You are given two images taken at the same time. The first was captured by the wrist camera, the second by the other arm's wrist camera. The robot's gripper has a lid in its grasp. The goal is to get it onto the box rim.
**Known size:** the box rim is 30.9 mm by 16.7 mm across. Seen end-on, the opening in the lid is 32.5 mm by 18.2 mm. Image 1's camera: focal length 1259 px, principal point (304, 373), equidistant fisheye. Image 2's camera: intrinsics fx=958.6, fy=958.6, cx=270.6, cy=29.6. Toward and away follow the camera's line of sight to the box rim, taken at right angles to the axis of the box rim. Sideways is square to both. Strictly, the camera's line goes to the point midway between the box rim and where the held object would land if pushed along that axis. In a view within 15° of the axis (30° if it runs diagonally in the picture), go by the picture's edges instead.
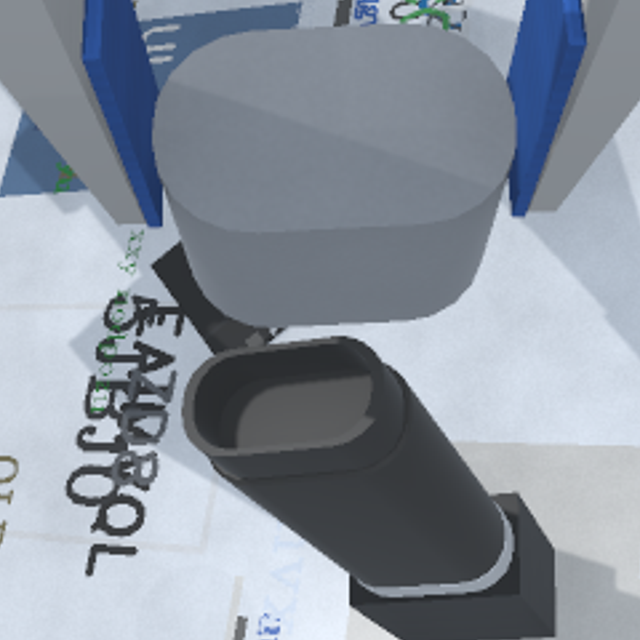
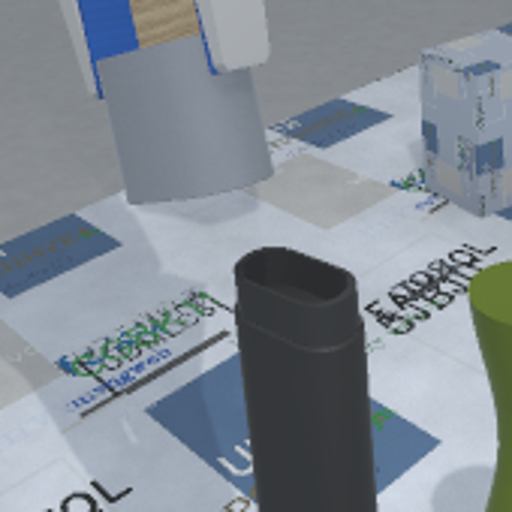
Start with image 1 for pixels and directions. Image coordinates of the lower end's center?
(336, 238)
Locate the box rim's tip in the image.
(280, 396)
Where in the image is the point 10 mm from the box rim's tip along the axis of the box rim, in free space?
(253, 369)
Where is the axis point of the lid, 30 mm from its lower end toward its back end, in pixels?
(334, 136)
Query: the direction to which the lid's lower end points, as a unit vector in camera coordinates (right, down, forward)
[0.03, 0.25, 0.97]
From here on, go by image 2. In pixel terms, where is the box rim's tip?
(293, 274)
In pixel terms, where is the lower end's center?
(200, 188)
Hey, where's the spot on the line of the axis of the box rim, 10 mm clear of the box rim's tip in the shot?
(290, 236)
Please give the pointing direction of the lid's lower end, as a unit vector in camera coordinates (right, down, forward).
[0.22, 0.97, -0.03]
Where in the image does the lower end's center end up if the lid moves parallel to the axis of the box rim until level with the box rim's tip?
(210, 276)
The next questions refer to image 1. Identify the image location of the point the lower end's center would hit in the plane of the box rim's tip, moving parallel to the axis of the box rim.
(387, 312)
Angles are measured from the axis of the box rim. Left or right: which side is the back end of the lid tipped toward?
Right
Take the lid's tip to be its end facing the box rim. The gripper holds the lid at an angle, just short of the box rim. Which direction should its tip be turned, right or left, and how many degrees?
Right, 10 degrees
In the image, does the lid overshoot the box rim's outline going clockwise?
No.
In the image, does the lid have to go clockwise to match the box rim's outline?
Yes.
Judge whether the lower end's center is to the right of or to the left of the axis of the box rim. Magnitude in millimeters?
Right, 19.3 mm
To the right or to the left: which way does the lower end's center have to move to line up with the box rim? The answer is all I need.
Left
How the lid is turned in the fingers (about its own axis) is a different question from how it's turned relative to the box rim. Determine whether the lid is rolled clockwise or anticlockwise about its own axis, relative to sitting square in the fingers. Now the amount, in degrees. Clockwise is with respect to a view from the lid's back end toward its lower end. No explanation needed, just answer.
Anticlockwise, 1°
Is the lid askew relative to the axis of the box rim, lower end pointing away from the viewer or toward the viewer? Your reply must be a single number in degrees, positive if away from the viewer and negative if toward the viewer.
18
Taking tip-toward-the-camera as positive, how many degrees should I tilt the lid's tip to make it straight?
18 degrees
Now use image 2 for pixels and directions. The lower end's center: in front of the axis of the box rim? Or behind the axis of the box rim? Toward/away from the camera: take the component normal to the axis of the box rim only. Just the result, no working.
Behind
